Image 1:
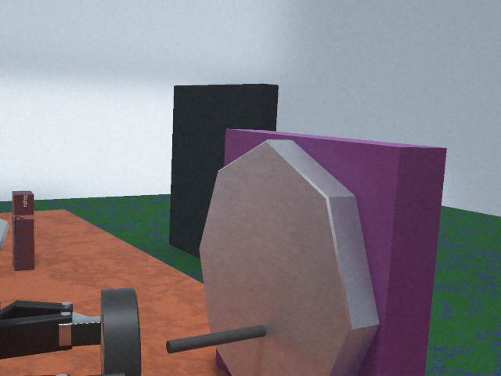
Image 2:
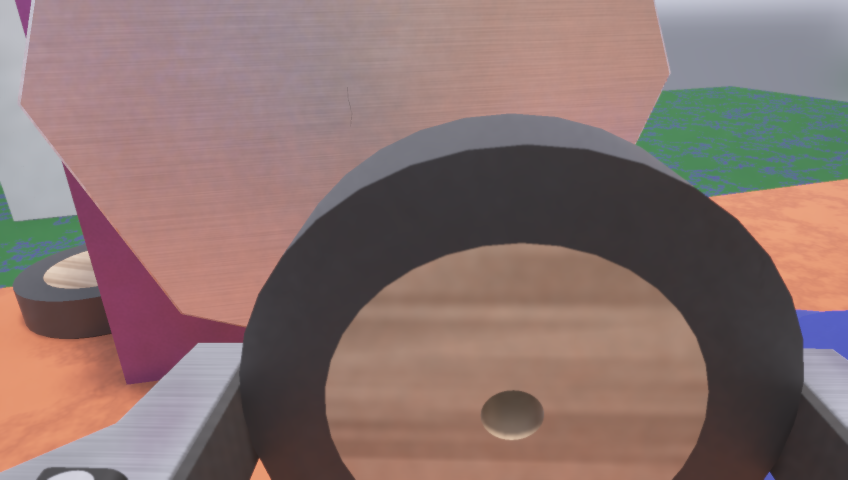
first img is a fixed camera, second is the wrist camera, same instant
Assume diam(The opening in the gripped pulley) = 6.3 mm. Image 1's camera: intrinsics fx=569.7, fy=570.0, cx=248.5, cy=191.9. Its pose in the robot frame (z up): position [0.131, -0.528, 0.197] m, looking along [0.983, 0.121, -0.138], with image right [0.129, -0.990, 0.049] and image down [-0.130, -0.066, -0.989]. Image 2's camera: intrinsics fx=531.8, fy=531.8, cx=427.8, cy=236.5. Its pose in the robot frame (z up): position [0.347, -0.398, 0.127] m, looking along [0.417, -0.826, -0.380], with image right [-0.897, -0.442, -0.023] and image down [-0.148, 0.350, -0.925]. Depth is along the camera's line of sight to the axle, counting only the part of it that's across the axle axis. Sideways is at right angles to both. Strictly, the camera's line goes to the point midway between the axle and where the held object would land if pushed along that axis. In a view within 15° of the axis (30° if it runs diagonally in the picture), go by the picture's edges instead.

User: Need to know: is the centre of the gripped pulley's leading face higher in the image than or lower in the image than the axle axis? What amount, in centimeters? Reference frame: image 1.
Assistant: 0.15 cm higher
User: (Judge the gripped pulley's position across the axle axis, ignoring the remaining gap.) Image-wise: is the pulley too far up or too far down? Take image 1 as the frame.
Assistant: Too far up
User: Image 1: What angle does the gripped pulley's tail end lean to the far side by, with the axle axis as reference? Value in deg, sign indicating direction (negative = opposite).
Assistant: 13
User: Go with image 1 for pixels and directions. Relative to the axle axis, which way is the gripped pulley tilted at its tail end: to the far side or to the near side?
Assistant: Far side
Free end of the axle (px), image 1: [168, 347]
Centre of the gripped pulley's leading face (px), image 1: [135, 349]
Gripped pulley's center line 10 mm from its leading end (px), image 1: [112, 351]
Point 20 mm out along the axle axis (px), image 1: [126, 354]
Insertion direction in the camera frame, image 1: [0.86, -0.03, 0.50]
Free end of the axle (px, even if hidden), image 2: [471, 287]
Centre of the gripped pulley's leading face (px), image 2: [500, 334]
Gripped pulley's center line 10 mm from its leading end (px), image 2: [508, 387]
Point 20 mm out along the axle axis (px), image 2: [517, 364]
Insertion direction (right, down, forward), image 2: [-0.20, -0.37, 0.91]
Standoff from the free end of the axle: 1.56 cm
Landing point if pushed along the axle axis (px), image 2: [467, 279]
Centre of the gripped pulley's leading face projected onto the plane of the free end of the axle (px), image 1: [168, 343]
